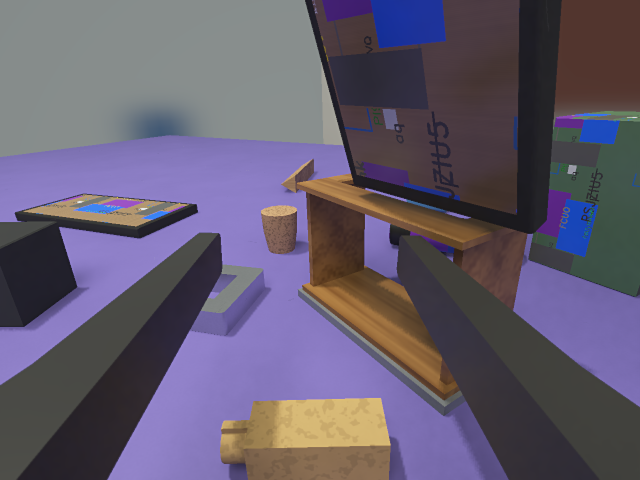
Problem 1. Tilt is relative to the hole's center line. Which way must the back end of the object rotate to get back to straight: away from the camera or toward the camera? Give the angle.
Away from the camera, 16°

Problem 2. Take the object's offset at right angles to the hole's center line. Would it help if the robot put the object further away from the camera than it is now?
Yes

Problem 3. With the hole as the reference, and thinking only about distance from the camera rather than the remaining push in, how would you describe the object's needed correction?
Further from the camera

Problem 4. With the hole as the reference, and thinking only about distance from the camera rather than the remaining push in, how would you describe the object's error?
Closer to the camera than the target

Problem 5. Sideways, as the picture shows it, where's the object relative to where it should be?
Too far right

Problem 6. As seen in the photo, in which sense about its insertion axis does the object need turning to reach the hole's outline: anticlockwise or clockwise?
clockwise

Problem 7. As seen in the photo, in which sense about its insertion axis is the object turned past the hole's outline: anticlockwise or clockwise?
anticlockwise

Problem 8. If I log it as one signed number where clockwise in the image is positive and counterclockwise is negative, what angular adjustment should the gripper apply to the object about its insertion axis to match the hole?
4°

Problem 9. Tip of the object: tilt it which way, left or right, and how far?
11° to the left

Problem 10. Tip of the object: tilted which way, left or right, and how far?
11° to the right

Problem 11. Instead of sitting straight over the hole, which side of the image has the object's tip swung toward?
Right
